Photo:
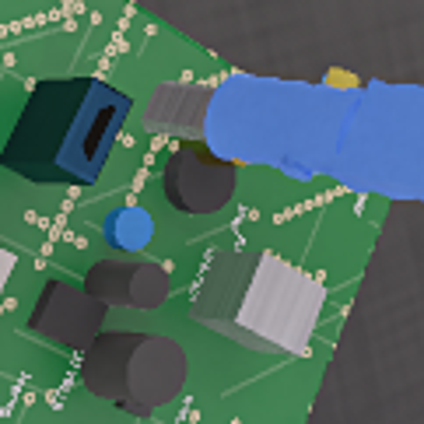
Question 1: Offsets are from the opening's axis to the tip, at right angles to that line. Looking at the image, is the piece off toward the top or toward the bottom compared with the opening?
It's off toward the top of the image.

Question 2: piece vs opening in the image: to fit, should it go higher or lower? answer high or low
low

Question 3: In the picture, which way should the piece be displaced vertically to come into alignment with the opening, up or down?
Down

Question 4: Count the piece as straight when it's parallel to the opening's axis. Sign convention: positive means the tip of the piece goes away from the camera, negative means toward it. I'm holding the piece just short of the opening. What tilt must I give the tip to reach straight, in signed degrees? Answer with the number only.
10.7

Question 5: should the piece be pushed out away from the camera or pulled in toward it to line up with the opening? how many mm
pushed out away from the camera, 1.0 mm

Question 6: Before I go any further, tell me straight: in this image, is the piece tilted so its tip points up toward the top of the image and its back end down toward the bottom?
Yes

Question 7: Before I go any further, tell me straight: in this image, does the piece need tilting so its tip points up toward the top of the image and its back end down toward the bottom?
No

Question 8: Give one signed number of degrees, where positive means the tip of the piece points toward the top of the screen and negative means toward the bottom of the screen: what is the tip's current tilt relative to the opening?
7.5
